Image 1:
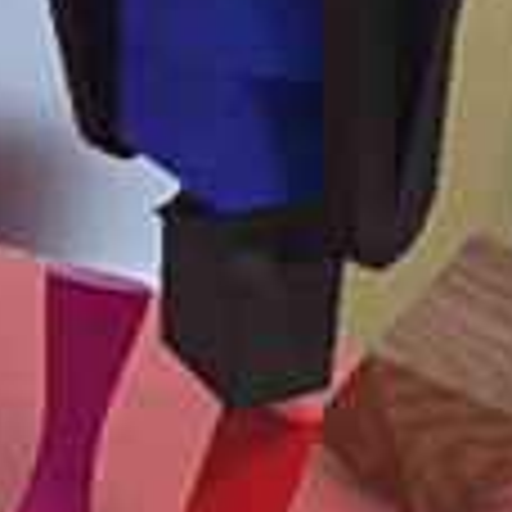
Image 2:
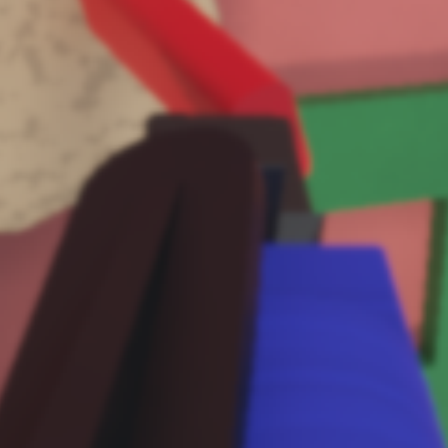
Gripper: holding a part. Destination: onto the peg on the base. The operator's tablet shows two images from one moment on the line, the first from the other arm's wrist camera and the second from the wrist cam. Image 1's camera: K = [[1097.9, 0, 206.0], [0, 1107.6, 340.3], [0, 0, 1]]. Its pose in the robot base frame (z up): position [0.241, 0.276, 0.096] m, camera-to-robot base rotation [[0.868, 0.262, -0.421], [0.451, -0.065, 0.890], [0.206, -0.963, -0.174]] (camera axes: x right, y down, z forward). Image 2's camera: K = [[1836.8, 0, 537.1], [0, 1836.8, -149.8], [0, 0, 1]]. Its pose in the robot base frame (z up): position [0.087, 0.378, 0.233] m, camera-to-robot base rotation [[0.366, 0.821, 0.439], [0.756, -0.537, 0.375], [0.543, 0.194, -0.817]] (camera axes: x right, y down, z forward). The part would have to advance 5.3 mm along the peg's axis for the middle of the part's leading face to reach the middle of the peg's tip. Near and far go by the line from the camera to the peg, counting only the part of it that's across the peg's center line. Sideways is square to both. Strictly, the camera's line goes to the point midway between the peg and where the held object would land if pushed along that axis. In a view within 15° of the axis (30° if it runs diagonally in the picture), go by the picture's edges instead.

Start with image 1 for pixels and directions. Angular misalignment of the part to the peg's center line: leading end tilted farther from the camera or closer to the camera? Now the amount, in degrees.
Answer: Farther, 16.0 degrees
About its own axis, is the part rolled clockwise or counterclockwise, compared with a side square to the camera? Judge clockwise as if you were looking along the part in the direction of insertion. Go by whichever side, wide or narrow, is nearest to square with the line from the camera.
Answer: Counterclockwise
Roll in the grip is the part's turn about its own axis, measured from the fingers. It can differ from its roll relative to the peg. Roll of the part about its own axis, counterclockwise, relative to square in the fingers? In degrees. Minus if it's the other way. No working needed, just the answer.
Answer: -19.5
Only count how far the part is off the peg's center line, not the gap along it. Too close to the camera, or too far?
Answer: Too close.
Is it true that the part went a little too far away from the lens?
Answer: No
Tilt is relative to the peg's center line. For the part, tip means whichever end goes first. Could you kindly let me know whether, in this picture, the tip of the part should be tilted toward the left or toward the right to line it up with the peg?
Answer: The tip should be tilted toward the left.
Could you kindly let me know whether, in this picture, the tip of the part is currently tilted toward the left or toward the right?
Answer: The tip is tilted toward the right.
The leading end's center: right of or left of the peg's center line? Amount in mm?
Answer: Left, 5.7 mm
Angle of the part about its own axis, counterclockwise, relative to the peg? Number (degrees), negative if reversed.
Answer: -20.0
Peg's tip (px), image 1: (275,399)
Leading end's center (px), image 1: (242,364)
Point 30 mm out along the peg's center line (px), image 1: (350,188)
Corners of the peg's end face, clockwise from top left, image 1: (222,380), (253,378), (329,419), (300,423)
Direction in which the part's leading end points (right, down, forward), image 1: [-0.04, 0.88, 0.48]
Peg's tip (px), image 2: (270,142)
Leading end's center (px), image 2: (209,201)
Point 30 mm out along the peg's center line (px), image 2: (417,280)
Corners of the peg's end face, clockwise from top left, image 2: (225,106), (287,74), (314,176), (254,208)
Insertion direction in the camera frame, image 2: [-0.57, -0.31, 0.76]
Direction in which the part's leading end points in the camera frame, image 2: [-0.24, -0.38, 0.89]
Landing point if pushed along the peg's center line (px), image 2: (187,178)
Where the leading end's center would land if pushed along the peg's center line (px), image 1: (229,401)
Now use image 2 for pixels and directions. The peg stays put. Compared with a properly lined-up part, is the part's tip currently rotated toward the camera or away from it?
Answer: The tip is rotated 11.1° away from the camera.
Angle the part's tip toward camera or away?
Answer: toward
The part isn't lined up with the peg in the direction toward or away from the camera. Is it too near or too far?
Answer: Too near
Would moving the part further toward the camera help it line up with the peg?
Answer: No
